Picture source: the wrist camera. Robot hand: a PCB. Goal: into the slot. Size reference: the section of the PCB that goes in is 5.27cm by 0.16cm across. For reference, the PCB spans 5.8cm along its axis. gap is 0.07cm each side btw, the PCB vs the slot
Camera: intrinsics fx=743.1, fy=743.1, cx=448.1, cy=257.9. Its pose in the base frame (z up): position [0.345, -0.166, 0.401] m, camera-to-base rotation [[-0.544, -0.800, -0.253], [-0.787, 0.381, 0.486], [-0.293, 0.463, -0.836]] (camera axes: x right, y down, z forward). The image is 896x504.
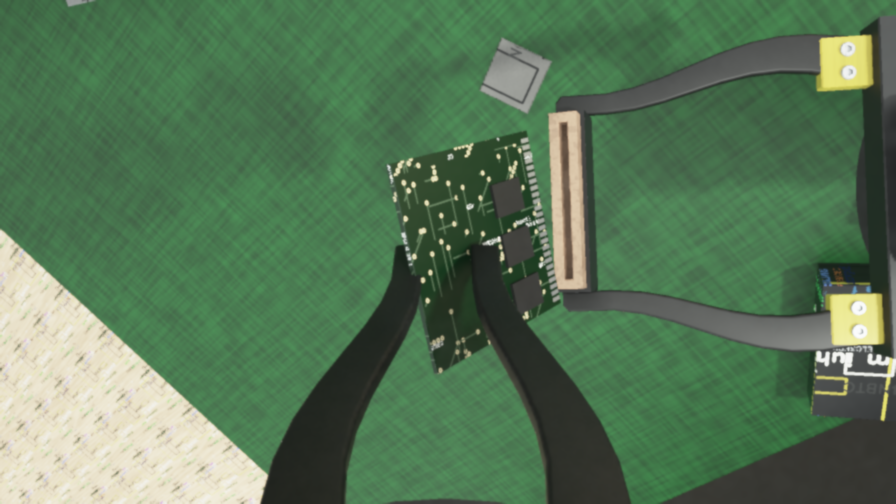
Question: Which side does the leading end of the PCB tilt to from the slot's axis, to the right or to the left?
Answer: right
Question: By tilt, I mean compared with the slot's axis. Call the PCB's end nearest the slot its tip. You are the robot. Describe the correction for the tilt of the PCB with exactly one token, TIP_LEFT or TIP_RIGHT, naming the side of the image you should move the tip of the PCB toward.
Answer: TIP_LEFT
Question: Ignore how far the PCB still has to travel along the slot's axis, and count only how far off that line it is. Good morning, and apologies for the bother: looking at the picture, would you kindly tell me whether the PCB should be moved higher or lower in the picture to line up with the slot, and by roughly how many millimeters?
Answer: Higher, by 7.8 mm
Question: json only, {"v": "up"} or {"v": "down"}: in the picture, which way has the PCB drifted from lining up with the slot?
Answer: {"v": "down"}
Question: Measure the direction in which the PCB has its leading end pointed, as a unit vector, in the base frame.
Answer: [-0.32, -0.25, -0.91]
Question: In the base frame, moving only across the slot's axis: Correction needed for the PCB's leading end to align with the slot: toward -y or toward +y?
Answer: -y
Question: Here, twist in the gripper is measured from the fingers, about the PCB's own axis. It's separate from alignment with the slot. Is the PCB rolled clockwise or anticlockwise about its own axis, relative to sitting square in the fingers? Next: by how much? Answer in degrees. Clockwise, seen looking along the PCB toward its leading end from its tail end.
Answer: 16.5 deg anticlockwise
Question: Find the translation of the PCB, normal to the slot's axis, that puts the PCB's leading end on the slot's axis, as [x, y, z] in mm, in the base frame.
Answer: [6.2, -3.1, -3.6]
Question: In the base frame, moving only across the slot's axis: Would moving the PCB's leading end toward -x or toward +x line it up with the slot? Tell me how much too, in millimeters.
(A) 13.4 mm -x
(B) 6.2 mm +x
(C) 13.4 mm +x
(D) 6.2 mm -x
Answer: B
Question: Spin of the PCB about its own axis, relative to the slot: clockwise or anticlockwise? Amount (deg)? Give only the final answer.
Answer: 4.0 deg anticlockwise
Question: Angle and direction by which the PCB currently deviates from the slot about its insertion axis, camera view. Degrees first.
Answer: 4.0° counterclockwise
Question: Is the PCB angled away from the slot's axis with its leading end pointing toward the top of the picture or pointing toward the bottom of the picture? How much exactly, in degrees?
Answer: 15.0 deg up
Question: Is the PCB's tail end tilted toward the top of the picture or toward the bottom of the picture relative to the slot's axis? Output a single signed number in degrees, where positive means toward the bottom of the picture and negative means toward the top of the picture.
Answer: 15.0
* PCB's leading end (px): [542, 218]
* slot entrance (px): [565, 200]
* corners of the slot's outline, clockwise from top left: [558, 122], [567, 121], [572, 279], [564, 279]
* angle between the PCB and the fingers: 40.4 deg
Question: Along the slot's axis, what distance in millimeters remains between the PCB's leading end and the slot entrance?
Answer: Unclear when looking along the axis: about 25 to 52 mm. A look from the side would settle it.
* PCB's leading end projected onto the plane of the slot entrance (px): [565, 223]
